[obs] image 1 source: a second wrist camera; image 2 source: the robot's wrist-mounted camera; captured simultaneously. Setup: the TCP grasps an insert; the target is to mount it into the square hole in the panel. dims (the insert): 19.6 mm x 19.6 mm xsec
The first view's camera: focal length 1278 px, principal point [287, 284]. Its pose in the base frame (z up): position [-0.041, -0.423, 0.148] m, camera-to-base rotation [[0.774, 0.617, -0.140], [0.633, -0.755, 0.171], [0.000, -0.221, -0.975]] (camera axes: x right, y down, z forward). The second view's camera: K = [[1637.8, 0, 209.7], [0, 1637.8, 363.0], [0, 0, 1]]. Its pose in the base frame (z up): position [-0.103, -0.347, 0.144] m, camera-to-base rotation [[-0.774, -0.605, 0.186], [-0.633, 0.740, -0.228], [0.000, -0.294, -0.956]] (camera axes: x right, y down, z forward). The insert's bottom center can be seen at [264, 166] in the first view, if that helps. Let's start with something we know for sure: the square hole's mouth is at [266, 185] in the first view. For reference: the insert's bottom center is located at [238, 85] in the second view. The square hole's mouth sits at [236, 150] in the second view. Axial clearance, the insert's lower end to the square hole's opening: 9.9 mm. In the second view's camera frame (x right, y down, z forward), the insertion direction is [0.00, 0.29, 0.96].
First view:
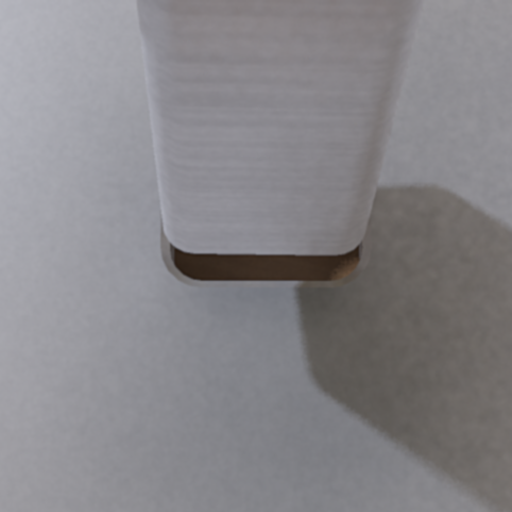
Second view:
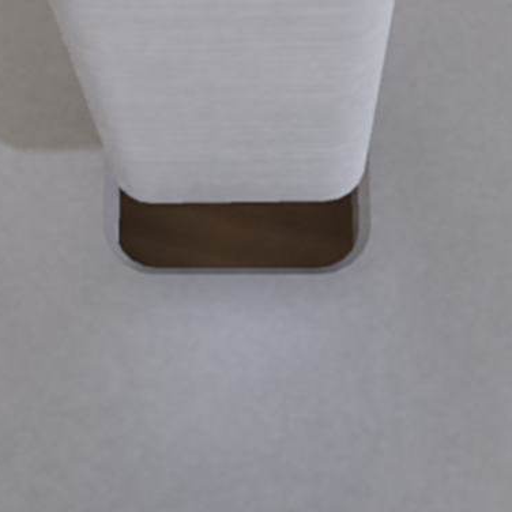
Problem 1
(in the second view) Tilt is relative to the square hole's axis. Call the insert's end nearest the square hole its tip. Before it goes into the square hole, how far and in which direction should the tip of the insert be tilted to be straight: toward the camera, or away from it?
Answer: 8° toward the camera
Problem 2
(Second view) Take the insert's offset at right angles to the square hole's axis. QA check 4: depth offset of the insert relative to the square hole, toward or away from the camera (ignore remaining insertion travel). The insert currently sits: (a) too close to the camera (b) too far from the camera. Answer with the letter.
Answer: b
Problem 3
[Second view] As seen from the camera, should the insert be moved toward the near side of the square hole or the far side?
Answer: near
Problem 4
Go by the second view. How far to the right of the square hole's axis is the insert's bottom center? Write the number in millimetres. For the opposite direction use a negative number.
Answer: 0.0
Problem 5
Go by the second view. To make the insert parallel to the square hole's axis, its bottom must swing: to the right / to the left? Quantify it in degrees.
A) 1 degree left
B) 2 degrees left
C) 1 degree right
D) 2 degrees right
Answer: B
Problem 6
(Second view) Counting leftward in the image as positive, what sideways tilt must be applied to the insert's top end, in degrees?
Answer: -2°
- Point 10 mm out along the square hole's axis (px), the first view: [264, 155]
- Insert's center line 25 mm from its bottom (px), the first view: [272, 31]
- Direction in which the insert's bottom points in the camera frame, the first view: [-0.04, 0.35, 0.93]
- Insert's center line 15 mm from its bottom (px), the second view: [232, 15]
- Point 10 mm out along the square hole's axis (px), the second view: [238, 97]
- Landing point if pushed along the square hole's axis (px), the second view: [236, 138]
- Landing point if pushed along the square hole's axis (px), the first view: [266, 195]
